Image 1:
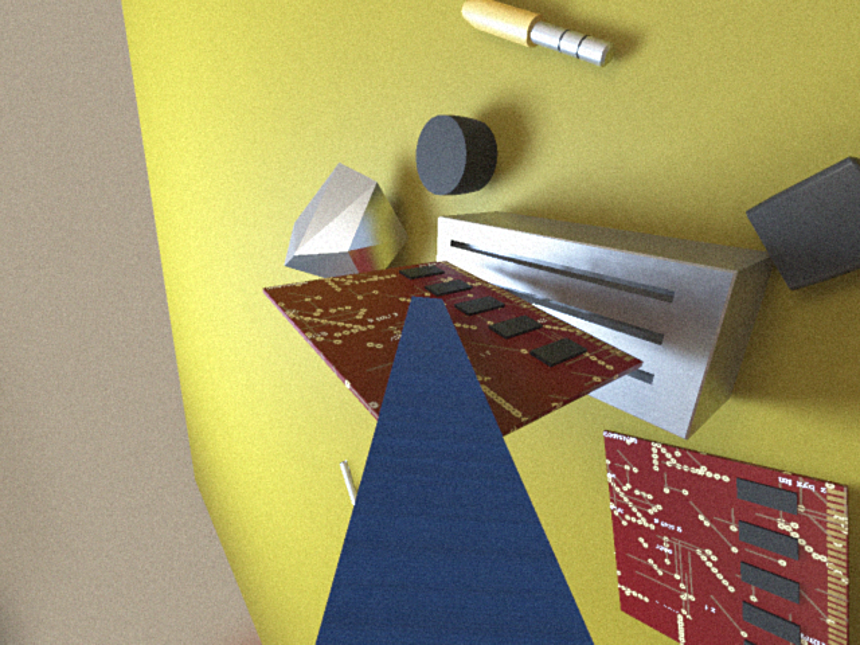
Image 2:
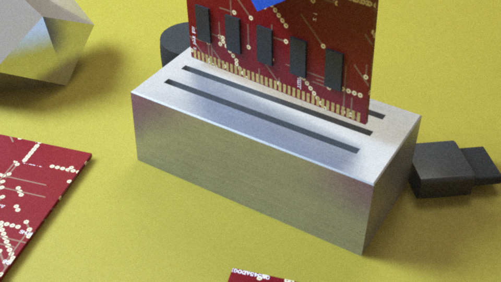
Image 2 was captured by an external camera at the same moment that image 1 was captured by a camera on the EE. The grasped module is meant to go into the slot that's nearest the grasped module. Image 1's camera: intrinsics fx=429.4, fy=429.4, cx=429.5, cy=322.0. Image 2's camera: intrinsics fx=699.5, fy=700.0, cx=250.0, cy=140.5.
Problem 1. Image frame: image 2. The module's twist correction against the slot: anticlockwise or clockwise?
The twist correction is anticlockwise.

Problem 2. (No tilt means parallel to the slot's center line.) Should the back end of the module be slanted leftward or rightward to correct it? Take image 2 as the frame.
It should be slanted rightward.

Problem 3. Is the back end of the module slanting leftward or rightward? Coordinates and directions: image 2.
It slants leftward.
